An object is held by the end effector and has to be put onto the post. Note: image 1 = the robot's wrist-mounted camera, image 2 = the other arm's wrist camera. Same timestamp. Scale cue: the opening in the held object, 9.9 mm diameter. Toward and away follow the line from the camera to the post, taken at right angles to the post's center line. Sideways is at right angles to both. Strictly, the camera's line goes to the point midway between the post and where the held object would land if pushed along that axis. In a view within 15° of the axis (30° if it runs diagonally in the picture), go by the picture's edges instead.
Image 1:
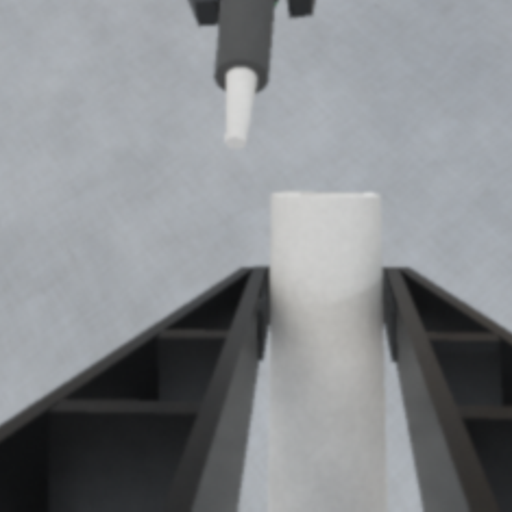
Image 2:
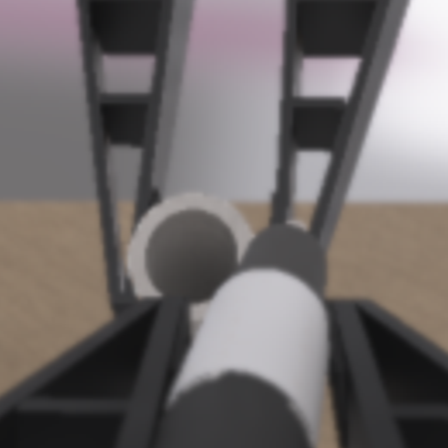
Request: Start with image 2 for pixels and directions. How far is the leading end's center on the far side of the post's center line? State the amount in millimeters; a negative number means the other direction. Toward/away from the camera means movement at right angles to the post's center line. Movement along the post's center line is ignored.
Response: 8

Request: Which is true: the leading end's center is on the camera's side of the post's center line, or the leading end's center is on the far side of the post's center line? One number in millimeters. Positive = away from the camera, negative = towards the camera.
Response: 8

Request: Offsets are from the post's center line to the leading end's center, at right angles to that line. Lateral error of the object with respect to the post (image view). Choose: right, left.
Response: Left

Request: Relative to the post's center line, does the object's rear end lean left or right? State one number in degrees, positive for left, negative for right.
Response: -13

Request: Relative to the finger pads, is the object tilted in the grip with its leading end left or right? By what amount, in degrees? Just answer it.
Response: 1° left

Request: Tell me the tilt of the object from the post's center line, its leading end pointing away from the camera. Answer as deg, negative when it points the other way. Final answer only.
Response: -31

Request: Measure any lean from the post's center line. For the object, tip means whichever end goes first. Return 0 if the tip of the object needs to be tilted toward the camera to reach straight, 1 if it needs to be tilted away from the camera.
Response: 1
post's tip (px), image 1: (235, 142)
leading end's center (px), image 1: (325, 193)
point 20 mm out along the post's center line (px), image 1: (222, 298)
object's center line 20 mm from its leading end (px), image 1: (326, 369)
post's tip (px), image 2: (294, 232)
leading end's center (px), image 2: (191, 255)
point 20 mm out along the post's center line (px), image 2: (307, 184)
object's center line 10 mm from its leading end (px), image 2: (204, 284)
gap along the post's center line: 5 mm
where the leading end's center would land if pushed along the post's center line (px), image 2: (183, 269)
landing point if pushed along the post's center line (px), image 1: (324, 161)

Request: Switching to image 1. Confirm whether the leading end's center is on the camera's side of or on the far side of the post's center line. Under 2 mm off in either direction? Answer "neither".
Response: far side

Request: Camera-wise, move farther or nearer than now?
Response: Nearer
